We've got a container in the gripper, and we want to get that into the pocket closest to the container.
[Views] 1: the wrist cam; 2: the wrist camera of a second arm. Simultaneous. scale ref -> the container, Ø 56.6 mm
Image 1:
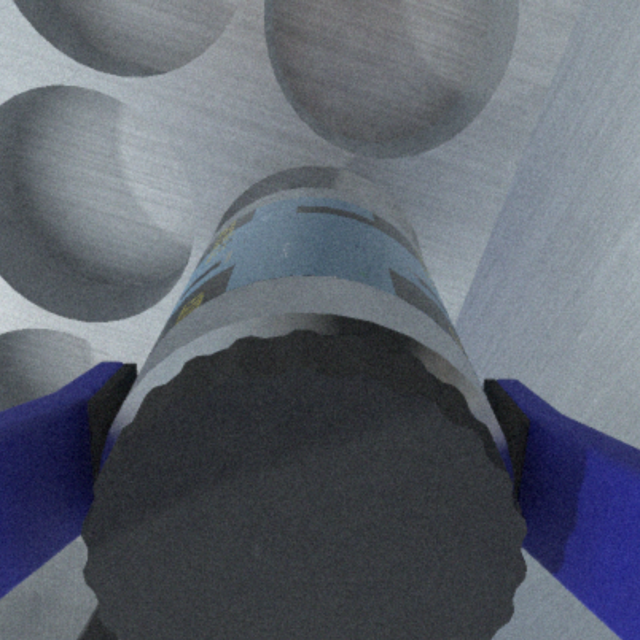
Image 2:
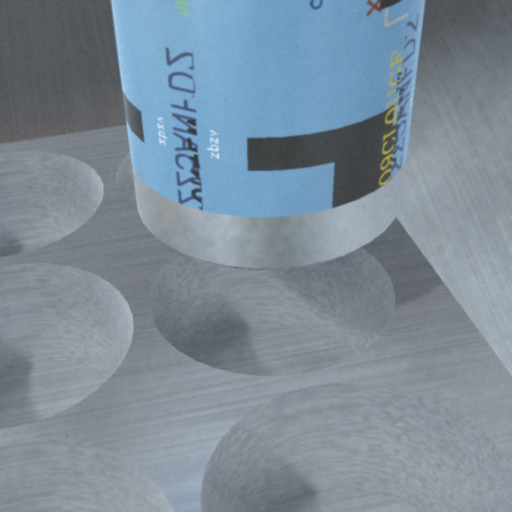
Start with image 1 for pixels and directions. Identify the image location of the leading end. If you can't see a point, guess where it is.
(312, 311)
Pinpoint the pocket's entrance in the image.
(315, 281)
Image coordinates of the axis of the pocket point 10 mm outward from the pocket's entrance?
(315, 292)
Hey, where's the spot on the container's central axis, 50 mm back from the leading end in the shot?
(310, 398)
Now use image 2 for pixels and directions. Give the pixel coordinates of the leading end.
(267, 198)
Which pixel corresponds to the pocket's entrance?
(270, 291)
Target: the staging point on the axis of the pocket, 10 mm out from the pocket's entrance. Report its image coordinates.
(269, 257)
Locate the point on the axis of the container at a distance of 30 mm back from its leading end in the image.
(266, 64)
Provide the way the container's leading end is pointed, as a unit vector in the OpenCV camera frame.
[0.06, 0.76, 0.65]
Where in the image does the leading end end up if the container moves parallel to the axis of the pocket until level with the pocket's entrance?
(267, 292)
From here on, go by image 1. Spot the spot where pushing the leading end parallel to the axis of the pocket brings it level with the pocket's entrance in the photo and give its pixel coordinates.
(313, 281)
